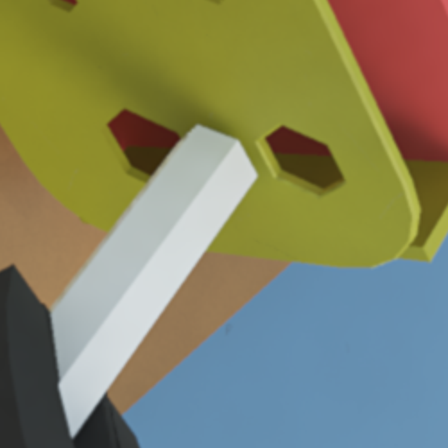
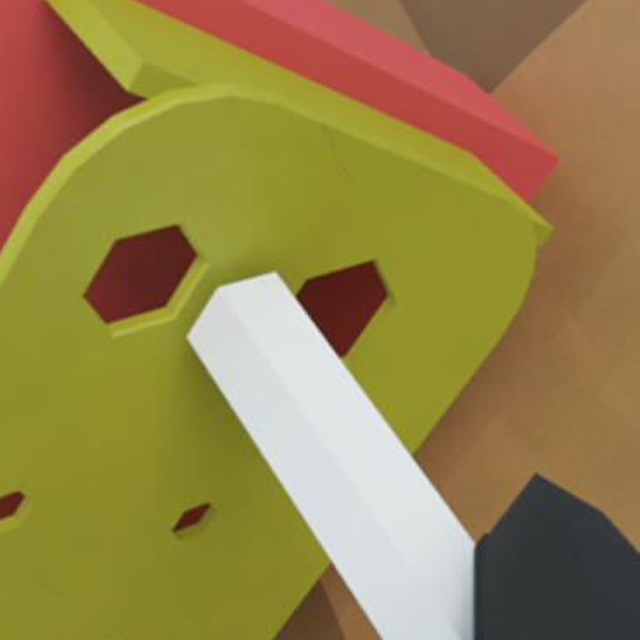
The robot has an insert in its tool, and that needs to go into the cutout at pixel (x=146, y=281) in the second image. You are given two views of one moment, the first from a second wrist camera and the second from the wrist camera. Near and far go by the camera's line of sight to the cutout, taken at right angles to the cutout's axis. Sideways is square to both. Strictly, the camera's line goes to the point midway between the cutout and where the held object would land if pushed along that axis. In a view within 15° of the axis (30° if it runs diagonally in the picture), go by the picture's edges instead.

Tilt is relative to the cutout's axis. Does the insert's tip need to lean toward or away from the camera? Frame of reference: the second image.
It needs to lean toward the camera.
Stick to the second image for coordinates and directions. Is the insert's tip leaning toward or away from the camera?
It's leaning away from the camera.
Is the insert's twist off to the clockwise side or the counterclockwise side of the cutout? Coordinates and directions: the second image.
counterclockwise
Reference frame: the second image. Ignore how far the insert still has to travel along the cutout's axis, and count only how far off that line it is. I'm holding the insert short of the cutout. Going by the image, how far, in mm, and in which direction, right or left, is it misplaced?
5.3 mm, right
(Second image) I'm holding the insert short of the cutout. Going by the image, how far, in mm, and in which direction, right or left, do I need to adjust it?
5.3 mm, left
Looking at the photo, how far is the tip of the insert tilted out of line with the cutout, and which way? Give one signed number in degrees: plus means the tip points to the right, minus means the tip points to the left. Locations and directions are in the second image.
4°
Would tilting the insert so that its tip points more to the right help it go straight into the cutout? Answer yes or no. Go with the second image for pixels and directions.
no
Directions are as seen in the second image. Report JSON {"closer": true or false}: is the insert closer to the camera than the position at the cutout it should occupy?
{"closer": false}
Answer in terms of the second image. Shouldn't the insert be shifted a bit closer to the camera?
Yes
